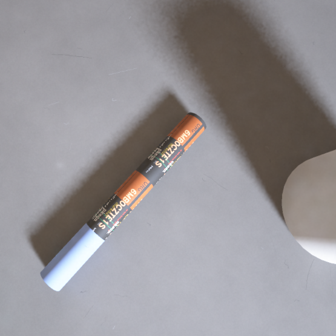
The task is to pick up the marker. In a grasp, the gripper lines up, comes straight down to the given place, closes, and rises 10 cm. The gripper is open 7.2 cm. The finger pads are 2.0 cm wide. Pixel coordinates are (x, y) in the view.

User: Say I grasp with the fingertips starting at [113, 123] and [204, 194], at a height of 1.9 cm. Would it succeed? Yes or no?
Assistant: No
